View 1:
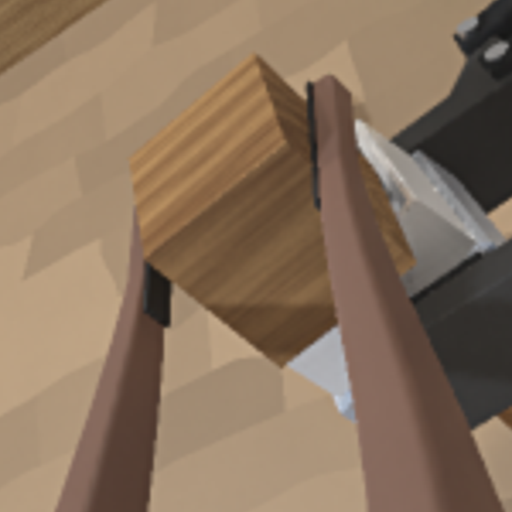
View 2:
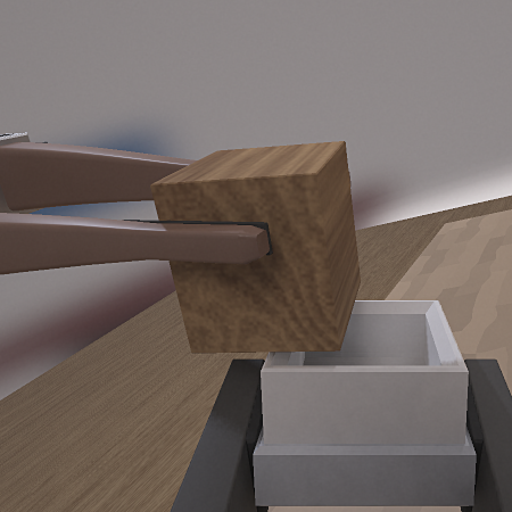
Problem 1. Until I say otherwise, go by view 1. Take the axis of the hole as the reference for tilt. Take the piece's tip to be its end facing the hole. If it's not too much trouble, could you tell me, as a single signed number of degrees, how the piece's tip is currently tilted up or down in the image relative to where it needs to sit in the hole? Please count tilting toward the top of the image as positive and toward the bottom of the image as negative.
-6°
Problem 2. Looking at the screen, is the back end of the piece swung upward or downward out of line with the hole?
upward
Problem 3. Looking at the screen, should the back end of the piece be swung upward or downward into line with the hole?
downward
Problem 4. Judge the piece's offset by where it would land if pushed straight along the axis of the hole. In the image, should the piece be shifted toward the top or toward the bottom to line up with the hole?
Toward the top
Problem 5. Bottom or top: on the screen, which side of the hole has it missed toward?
bottom
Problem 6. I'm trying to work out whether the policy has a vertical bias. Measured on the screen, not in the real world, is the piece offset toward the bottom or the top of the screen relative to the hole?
Bottom
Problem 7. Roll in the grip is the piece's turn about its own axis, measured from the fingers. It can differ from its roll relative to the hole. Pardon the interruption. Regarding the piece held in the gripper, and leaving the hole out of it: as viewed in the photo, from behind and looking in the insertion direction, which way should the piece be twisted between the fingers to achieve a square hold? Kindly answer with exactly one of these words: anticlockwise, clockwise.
clockwise
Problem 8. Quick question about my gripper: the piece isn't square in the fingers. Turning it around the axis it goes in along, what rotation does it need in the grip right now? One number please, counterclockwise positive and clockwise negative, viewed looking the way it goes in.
-12°
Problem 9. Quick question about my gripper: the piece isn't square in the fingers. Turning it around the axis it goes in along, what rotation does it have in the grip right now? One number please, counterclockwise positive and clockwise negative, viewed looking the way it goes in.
12°
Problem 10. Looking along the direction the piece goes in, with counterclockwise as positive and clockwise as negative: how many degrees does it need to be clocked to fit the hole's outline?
7°
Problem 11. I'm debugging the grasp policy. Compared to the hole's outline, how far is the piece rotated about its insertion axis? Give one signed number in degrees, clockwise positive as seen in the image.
7°
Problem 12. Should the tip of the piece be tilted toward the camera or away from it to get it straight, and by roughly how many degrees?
Toward the camera, 7°
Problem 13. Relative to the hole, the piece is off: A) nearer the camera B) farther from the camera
A
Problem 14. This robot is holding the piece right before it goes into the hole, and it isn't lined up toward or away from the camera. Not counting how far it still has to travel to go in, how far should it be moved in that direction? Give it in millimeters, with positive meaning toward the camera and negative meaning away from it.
-14.2 mm
